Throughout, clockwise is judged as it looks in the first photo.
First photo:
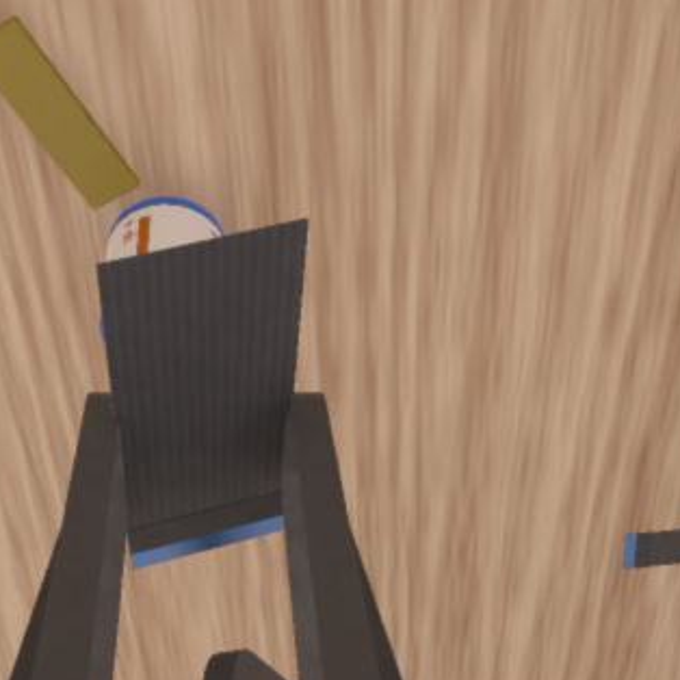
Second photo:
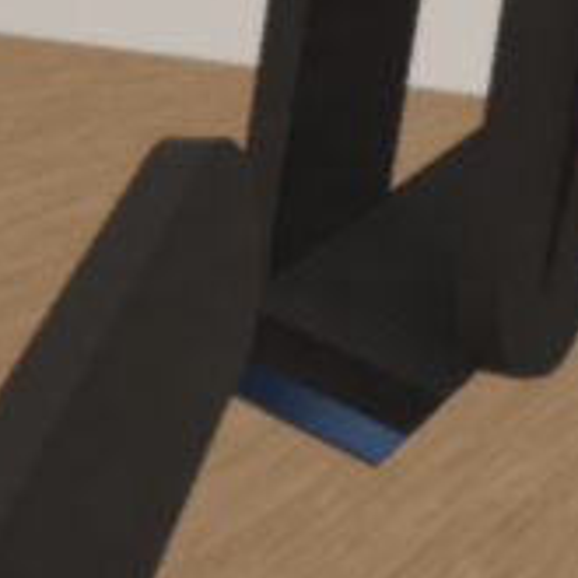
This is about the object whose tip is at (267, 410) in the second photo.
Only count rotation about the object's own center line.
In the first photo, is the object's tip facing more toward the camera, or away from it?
Away

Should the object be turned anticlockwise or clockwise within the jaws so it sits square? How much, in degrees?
16 degrees clockwise

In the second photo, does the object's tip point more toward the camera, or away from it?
Toward

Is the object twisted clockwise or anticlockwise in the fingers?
Anticlockwise
